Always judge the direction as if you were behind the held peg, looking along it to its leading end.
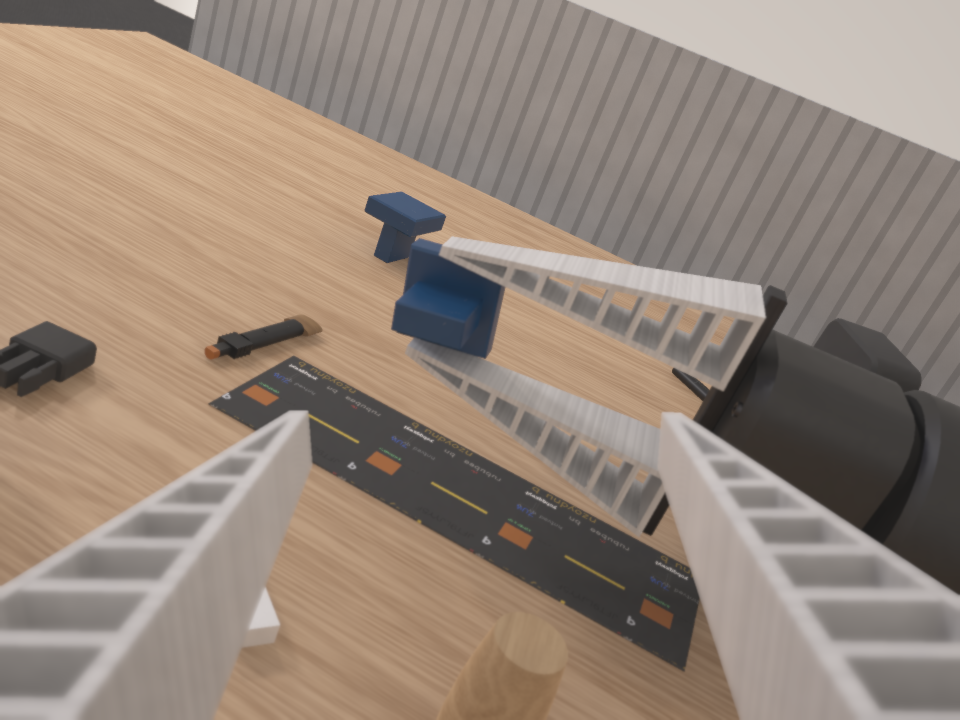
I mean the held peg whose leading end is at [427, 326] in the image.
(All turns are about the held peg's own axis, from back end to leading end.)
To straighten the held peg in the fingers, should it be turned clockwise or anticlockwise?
Anticlockwise
